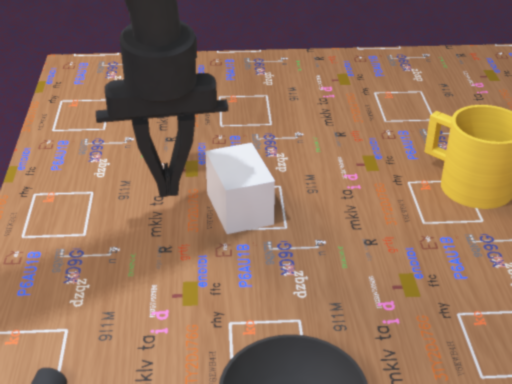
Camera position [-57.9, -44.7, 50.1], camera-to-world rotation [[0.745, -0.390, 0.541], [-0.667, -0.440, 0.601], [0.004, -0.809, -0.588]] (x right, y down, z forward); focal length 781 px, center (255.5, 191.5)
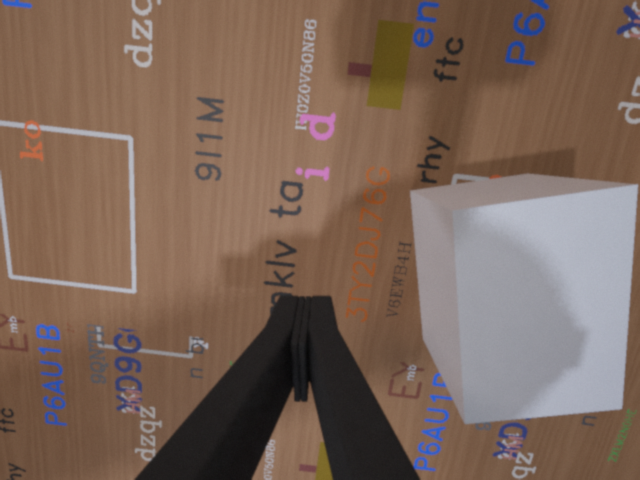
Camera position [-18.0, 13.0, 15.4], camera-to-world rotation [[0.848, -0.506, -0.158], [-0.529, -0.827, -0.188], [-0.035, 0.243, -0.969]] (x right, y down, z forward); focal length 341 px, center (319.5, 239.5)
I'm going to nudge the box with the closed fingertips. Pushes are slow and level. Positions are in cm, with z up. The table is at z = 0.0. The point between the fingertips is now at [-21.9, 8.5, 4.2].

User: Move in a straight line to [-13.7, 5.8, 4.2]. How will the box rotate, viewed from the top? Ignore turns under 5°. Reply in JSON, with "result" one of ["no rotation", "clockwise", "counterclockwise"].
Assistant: {"result": "clockwise"}

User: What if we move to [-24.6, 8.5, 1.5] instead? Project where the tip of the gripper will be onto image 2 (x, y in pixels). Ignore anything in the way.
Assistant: [259, 322]

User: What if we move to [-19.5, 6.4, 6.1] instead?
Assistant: [402, 370]

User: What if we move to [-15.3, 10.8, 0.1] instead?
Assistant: [411, 164]

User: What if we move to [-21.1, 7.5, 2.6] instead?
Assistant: [338, 314]

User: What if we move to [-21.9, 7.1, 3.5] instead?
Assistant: [326, 341]

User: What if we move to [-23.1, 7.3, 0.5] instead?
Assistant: [304, 315]
